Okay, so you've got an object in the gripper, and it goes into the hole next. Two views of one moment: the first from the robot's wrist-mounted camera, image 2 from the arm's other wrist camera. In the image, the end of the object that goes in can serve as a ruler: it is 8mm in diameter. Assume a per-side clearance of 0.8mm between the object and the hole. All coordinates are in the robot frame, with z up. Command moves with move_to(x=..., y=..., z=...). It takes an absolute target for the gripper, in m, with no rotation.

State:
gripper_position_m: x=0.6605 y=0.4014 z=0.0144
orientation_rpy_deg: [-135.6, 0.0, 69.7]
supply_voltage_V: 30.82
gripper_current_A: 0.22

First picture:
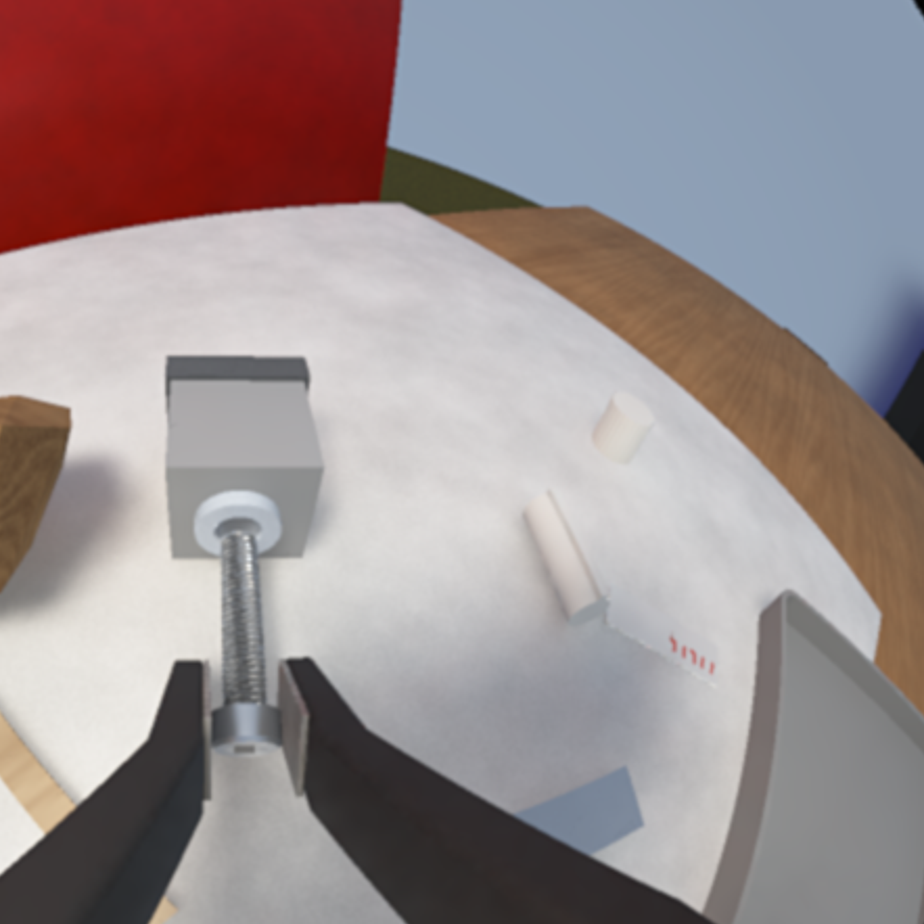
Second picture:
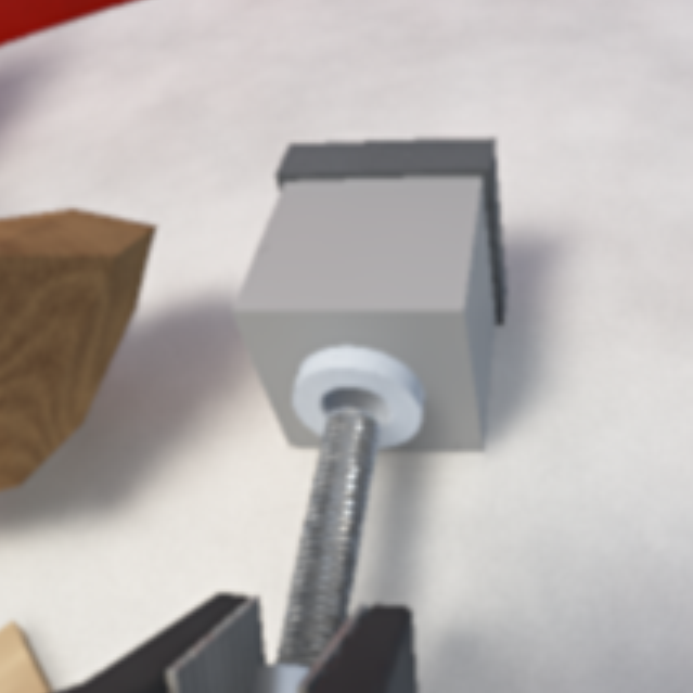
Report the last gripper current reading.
0.22 A
